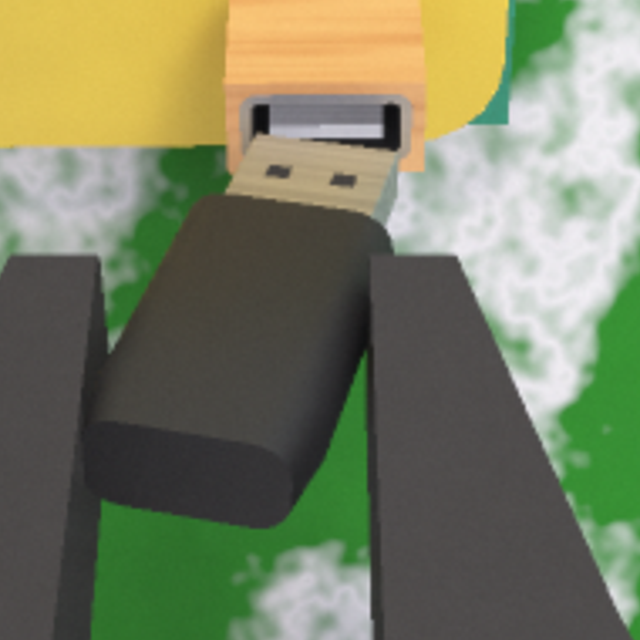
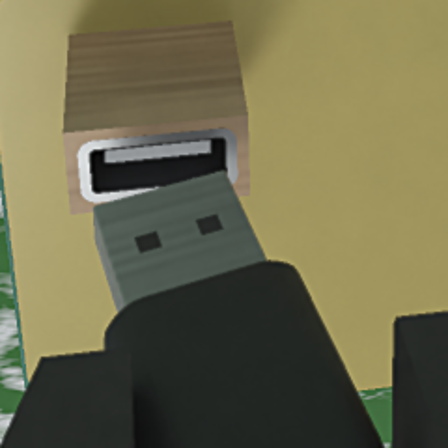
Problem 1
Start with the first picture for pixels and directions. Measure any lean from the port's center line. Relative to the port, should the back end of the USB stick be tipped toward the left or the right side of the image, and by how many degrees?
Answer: Toward the right side, 13.6 degrees

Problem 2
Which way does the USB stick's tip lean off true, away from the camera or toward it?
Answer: Away

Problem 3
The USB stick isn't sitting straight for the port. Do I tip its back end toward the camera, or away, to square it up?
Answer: Away

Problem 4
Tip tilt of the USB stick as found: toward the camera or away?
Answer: As found, the tip is tilted 5.3° away from the camera.
